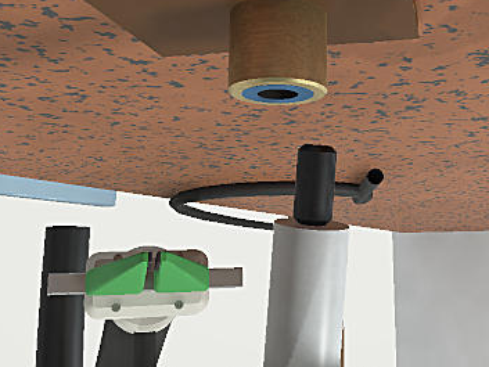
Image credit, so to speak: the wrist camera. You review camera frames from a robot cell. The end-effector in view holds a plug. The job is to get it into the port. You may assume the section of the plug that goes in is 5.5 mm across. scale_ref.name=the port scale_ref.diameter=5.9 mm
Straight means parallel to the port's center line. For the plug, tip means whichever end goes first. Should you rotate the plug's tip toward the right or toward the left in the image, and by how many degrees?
Toward the left, 4°
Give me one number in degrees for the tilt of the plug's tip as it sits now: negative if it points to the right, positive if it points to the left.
-4°
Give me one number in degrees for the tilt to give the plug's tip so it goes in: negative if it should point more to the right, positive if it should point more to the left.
+4°
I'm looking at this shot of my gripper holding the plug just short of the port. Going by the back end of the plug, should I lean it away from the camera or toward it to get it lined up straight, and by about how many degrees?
Toward the camera, 12°
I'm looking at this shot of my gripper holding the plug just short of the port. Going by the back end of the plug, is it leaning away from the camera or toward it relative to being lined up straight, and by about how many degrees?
Away from the camera, 12°
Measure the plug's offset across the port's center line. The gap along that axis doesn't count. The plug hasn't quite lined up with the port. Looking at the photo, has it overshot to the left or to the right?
It has overshot to the right.
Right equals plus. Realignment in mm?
-6 mm
